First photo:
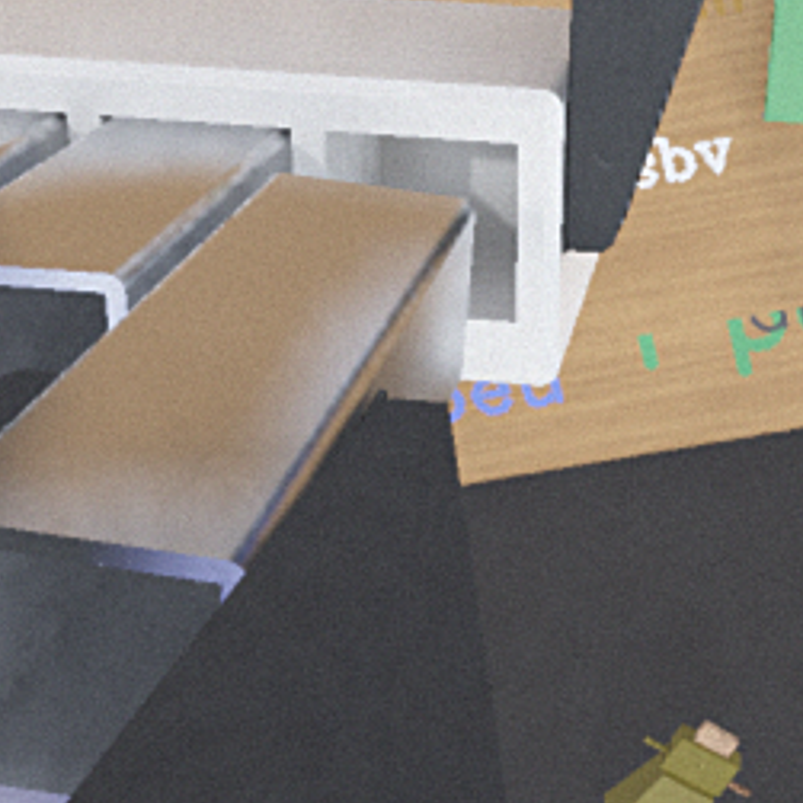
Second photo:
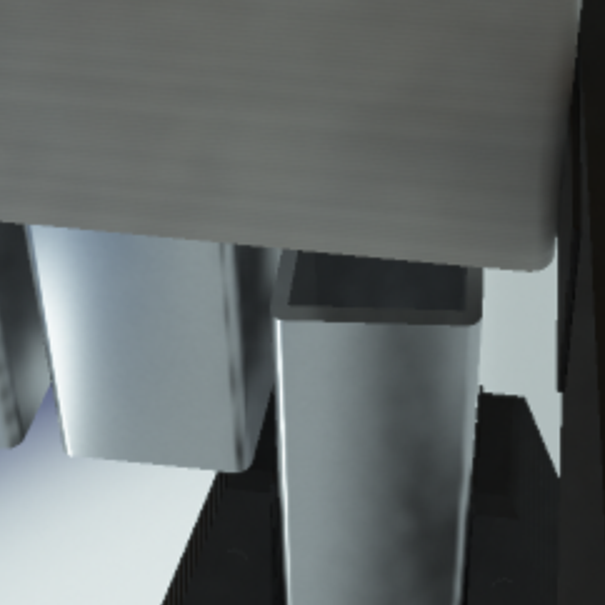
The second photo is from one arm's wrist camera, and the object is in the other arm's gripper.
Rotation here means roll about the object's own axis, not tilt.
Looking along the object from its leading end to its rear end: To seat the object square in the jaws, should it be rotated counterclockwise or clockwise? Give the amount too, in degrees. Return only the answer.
4.4° clockwise
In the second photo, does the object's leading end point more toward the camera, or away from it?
toward
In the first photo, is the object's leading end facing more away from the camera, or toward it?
away
